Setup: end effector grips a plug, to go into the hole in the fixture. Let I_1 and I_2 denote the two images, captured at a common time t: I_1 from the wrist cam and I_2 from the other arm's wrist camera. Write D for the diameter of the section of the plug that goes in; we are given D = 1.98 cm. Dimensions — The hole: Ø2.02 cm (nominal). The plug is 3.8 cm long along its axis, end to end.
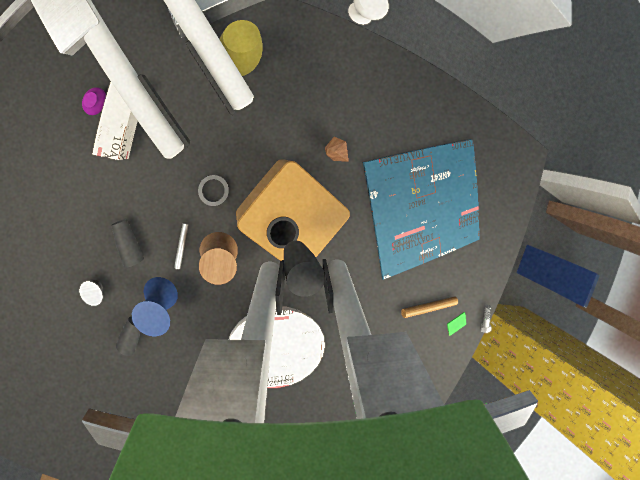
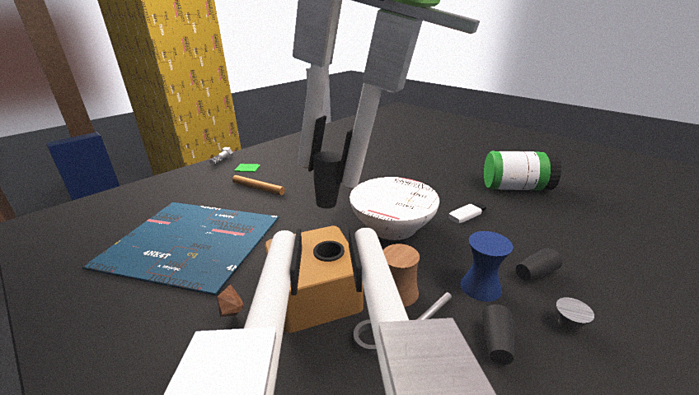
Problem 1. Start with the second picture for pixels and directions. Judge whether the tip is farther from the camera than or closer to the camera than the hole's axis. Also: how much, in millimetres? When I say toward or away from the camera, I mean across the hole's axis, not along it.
Farther, 0.1 mm
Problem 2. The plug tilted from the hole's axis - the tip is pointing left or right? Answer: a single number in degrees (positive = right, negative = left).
-5
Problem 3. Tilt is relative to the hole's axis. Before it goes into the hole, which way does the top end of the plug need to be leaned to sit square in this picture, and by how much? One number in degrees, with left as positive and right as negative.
5°
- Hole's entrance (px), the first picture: [283, 233]
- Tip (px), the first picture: [295, 251]
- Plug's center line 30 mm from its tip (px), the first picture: [303, 272]
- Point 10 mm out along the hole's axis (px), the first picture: [285, 236]
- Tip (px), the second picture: [326, 203]
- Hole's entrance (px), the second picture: [328, 249]
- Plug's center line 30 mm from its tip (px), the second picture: [328, 167]
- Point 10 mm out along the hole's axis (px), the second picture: [328, 239]
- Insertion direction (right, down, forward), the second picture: [0.02, 0.87, 0.49]
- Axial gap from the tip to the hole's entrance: 43.4 mm
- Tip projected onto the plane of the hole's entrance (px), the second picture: [328, 249]
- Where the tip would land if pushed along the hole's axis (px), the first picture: [283, 233]
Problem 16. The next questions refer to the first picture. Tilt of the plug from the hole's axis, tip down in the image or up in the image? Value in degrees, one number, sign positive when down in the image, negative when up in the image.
-4
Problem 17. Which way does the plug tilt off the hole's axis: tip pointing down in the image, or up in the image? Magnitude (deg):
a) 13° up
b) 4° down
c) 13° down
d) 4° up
d
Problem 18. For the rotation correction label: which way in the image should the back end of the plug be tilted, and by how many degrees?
Right, 4°
